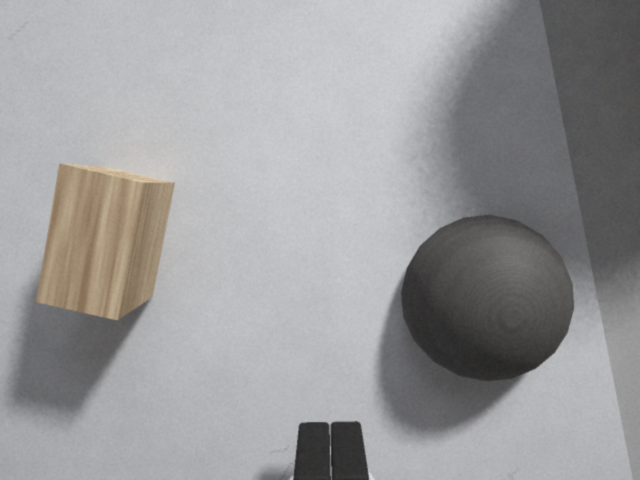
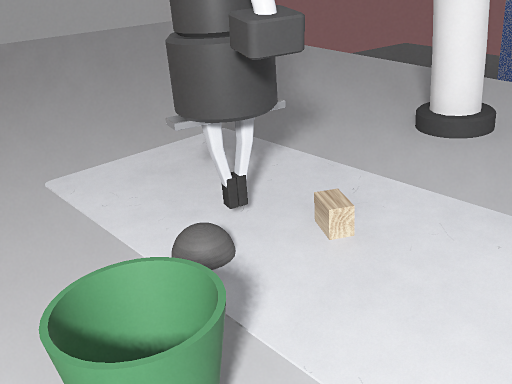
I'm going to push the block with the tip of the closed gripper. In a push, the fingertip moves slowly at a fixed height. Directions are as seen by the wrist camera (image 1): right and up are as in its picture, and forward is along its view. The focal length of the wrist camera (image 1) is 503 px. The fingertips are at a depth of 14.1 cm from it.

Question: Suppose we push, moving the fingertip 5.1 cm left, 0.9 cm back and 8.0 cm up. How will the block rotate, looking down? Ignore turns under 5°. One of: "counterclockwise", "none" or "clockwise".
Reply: counterclockwise

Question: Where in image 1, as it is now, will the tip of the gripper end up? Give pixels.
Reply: [136, 154]

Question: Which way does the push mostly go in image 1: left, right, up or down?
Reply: up

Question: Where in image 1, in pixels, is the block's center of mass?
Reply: [111, 237]
